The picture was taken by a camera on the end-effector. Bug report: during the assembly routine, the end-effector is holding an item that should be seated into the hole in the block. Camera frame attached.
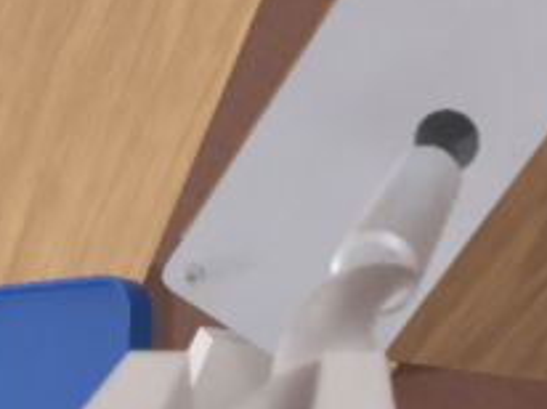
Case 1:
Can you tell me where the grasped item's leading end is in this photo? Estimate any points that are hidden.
(427,178)
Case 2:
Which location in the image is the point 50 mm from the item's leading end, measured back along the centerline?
(376,273)
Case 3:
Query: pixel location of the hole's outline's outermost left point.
(413,141)
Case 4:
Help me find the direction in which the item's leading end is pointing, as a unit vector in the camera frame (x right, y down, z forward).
[0.14, -0.35, 0.92]
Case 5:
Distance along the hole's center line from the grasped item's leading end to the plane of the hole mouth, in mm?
Can't tell exactly from nearly end-on: roughly 17 to 40 mm. A side view would settle it.
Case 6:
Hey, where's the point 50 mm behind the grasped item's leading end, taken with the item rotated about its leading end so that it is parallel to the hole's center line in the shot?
(408,275)
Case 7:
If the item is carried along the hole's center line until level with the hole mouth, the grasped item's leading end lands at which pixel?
(433,150)
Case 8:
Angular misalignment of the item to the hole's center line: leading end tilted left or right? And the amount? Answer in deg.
Right, 4.9 degrees
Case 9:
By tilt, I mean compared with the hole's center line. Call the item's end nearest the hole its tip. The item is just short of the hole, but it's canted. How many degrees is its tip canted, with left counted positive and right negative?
-4.9°
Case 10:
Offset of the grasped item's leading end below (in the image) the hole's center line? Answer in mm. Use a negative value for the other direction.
1.6
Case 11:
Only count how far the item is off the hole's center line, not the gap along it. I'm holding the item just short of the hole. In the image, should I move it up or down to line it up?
up
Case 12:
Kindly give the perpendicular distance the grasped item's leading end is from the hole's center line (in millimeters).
3.0 mm
